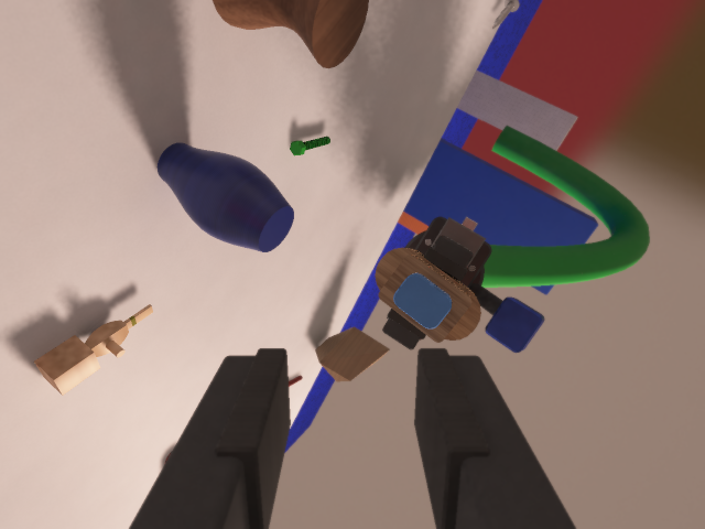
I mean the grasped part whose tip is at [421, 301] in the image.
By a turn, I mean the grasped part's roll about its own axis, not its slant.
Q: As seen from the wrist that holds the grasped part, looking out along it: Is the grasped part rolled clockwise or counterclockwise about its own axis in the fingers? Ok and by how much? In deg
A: counterclockwise, 5°
